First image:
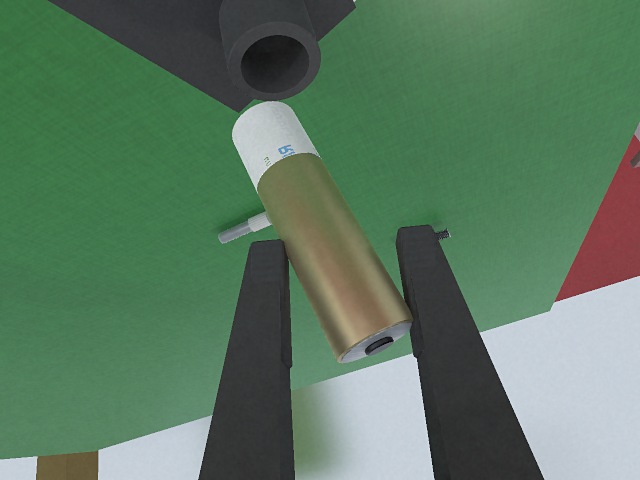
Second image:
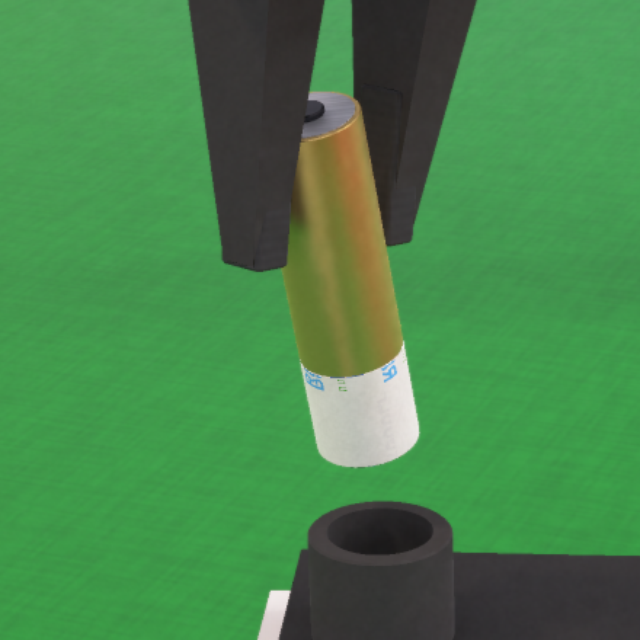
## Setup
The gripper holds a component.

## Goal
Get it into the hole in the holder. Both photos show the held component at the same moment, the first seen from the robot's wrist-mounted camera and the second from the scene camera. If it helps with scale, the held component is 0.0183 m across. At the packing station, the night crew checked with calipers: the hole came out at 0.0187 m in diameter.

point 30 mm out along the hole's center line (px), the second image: [375, 373]

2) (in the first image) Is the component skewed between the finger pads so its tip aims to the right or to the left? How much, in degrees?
21° left
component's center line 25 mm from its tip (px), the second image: [345, 319]
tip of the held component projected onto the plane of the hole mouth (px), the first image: [256, 94]
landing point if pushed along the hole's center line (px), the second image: [370, 505]

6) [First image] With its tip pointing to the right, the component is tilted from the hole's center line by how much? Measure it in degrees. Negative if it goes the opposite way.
-12

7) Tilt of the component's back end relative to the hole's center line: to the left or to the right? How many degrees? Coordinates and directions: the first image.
12° right
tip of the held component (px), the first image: [264, 127]
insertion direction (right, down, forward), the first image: [-0.22, -0.86, 0.45]
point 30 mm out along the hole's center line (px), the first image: [297, 152]
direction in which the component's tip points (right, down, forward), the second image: [0.19, 0.86, 0.47]
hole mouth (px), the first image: [275, 66]
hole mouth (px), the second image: [379, 531]

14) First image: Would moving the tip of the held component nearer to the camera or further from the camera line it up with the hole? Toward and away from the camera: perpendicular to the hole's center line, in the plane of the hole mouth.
nearer

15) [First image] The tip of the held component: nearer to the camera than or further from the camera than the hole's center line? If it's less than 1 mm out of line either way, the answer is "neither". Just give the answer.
further
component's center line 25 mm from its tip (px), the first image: [300, 197]
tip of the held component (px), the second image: [368, 439]

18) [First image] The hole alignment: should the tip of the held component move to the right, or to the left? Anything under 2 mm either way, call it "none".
right

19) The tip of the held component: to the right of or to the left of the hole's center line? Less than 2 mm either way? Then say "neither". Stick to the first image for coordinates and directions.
left

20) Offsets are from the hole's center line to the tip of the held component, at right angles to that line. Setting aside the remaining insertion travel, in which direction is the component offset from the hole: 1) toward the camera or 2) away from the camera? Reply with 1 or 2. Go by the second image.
2

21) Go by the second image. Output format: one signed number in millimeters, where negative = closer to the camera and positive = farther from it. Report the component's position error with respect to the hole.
10.5

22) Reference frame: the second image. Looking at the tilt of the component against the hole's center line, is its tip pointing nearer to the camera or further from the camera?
further

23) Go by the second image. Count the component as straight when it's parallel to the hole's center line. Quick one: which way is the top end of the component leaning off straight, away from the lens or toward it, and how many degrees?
Toward the lens, 9°
